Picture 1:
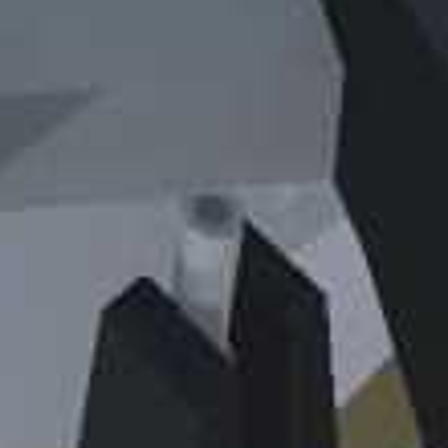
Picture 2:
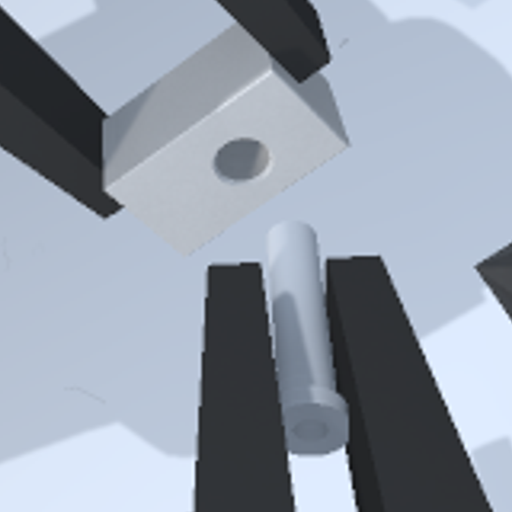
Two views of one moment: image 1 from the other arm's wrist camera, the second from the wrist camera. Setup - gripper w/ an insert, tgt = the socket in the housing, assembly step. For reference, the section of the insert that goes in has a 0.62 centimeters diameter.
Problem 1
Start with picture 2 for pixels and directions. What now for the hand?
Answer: Swing the insert's tail end 6 degrees to the right, pivoting on its leading end. Shift the insert 4.2 mm to the left and 2.2 mm away from the viewer. Then push it straight in.
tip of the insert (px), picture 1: (212, 209)
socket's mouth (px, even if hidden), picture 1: (165, 100)
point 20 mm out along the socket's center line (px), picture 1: (167, 225)
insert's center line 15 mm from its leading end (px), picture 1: (201, 301)
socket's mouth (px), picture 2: (243, 162)
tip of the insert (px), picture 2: (291, 239)
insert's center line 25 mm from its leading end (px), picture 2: (309, 418)
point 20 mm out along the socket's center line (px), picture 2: (264, 269)
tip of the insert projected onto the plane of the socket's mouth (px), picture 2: (269, 144)
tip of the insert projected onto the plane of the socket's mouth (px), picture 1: (215, 96)

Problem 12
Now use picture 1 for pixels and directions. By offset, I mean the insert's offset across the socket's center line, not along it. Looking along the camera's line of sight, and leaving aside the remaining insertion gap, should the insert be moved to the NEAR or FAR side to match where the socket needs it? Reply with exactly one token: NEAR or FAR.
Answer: NEAR
